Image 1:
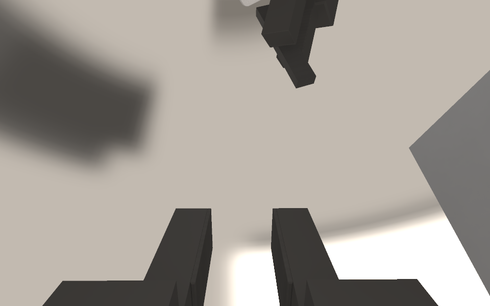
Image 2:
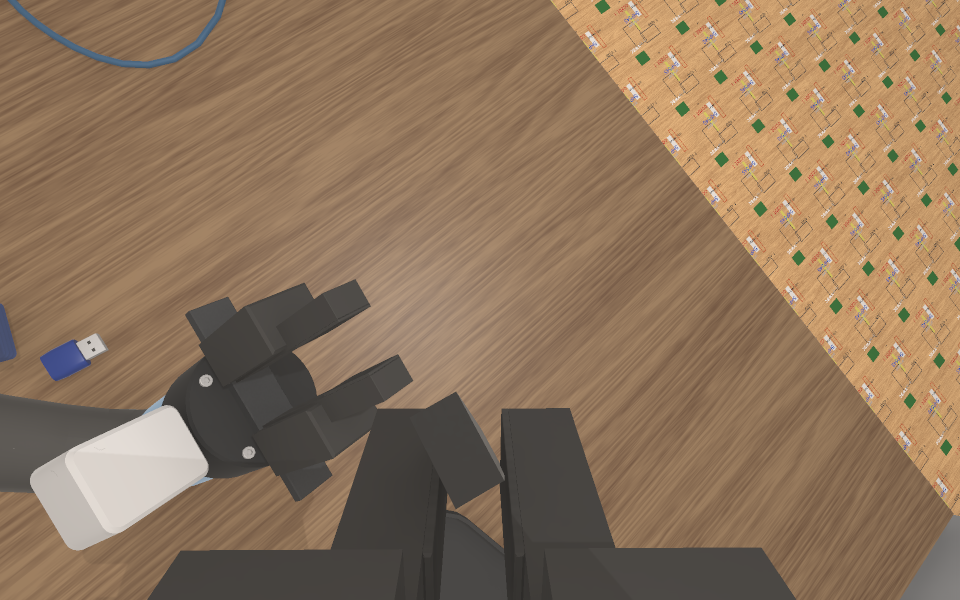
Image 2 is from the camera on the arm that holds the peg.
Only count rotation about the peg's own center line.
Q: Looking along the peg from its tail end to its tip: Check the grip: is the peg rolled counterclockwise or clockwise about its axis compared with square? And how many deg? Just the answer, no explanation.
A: 29° counterclockwise
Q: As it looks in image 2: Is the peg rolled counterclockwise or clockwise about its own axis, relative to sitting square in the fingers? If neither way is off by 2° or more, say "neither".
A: counterclockwise
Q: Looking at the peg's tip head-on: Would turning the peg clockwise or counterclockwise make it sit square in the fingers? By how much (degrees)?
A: 29° counterclockwise
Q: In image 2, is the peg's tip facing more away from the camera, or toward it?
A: away
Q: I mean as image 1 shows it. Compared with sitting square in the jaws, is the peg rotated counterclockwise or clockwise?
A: clockwise
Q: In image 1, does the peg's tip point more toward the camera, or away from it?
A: toward
